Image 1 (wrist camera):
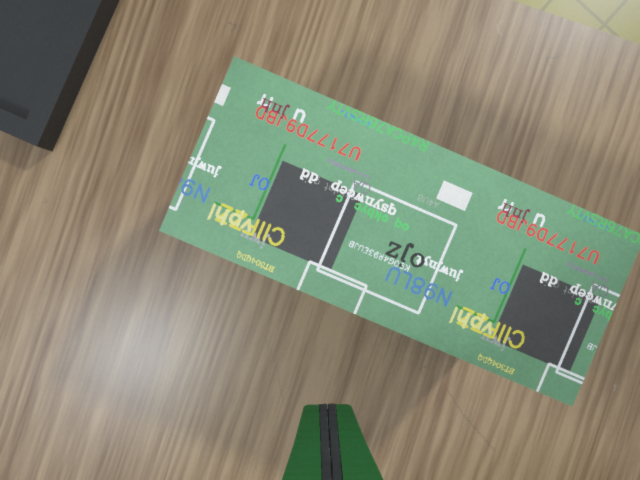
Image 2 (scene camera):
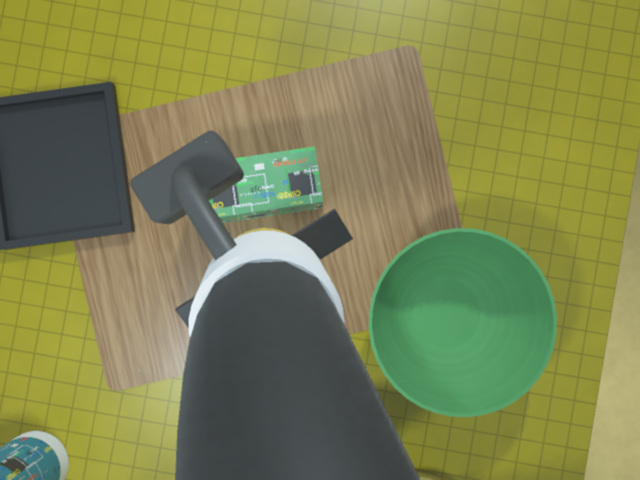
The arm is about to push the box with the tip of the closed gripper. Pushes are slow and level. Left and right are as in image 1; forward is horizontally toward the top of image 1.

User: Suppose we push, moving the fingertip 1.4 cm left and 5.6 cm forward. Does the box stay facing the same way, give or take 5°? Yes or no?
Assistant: No
